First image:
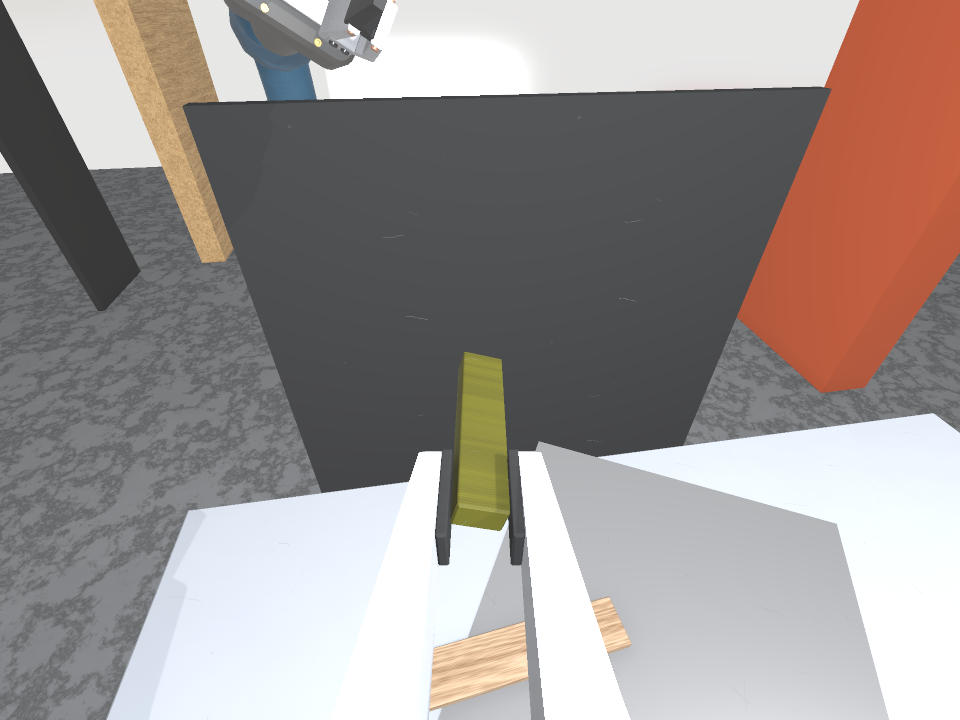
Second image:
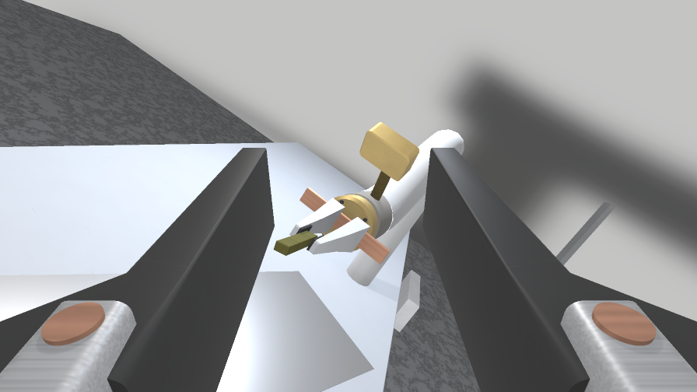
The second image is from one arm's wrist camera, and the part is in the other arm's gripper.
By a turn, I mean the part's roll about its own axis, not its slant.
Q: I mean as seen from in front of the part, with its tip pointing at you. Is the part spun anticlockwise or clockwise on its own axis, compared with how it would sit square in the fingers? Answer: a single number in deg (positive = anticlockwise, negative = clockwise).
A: 15

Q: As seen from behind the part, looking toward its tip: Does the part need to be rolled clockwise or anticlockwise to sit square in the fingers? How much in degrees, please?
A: 15° anticlockwise

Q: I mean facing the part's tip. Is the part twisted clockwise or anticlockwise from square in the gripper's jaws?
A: Anticlockwise

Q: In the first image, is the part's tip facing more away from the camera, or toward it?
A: Away

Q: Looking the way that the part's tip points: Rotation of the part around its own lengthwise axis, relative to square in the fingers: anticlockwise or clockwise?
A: Clockwise
